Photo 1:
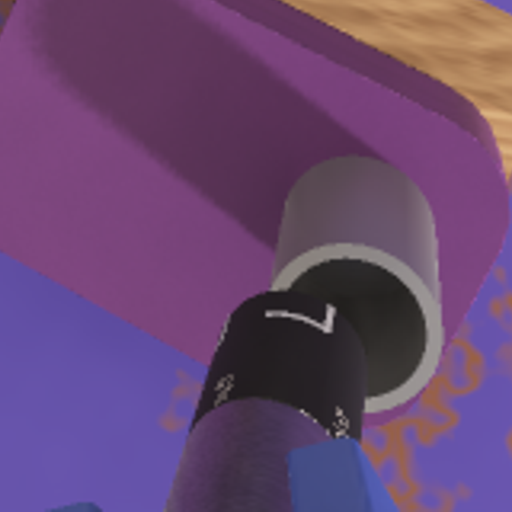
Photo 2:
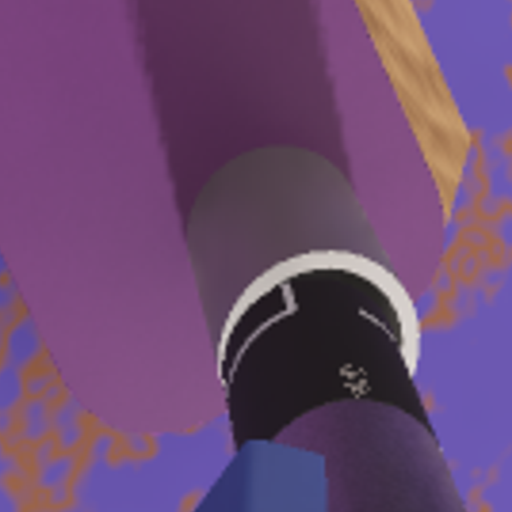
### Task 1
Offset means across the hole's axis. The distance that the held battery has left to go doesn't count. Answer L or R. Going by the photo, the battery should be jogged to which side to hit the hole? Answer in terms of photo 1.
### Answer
R
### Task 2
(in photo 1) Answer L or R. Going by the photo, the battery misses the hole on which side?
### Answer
L
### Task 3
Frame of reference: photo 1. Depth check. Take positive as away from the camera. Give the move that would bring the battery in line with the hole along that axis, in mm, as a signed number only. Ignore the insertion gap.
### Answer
+1.1
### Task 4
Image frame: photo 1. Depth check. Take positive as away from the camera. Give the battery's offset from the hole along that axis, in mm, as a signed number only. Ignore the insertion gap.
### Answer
-1.1
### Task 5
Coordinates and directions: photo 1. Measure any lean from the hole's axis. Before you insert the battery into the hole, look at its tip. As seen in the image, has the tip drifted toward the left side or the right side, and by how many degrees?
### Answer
The right side, 2 degrees
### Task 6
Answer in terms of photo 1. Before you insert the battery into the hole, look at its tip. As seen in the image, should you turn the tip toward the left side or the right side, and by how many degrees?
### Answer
The left side, 2 degrees
